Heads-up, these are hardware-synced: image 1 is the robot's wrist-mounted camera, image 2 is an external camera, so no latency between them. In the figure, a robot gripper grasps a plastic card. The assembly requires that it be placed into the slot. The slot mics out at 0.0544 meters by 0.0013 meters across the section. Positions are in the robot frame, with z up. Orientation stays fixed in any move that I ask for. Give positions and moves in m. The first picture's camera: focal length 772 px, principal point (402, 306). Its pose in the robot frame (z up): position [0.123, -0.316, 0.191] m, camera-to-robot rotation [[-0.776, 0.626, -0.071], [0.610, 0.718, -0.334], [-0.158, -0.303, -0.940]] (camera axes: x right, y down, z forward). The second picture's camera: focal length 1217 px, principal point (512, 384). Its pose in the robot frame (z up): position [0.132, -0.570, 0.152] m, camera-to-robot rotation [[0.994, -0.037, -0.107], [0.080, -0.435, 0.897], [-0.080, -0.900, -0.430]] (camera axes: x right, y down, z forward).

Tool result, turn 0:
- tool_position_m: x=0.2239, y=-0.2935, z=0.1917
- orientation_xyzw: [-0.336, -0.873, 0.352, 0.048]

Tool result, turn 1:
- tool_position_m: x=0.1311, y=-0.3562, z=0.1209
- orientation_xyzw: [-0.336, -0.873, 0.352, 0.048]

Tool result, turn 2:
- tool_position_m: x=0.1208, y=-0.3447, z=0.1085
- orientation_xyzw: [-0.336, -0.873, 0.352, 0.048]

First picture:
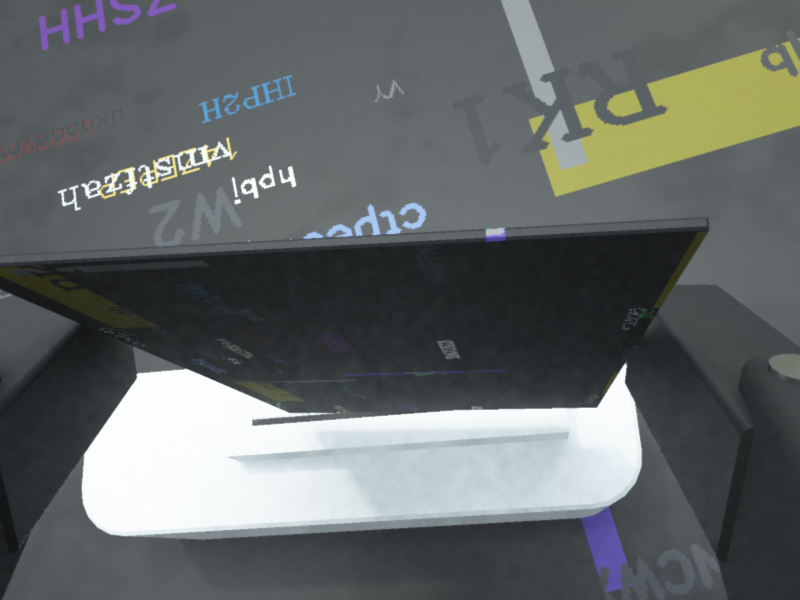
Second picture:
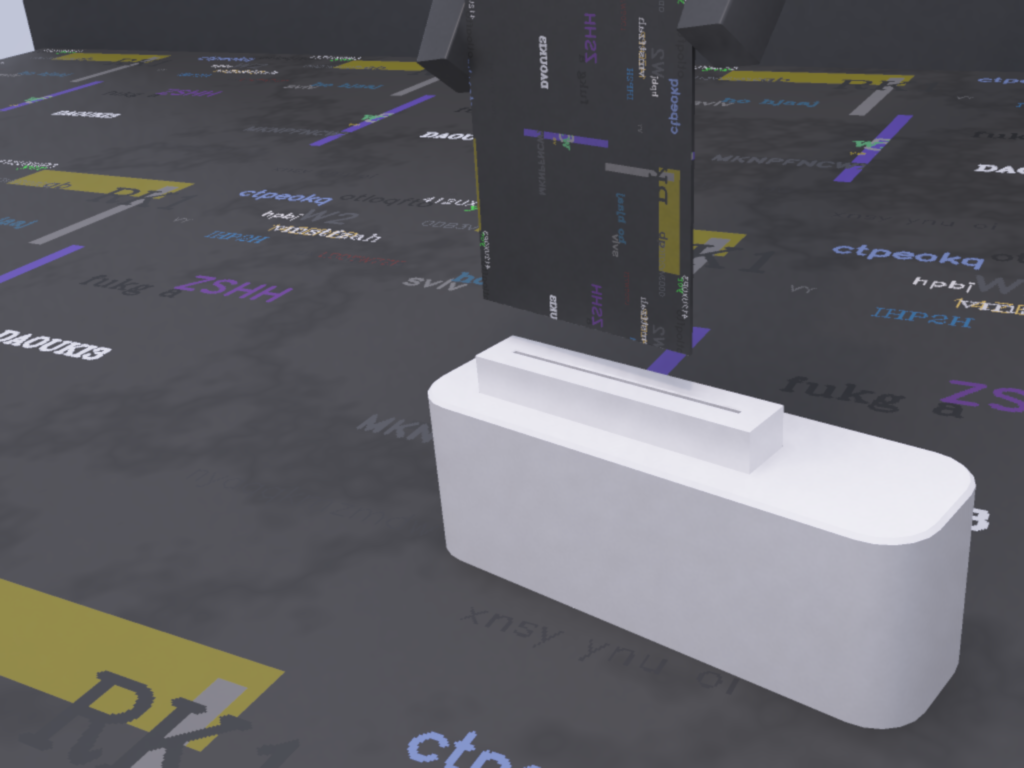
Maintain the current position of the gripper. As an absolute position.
x=0.1208, y=-0.3447, z=0.1085
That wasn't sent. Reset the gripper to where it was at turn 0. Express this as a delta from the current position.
x=0.1031, y=0.0512, z=0.0832
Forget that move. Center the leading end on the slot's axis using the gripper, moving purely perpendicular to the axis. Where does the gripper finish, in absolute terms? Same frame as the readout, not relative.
x=0.1282, y=-0.3520, z=0.1085
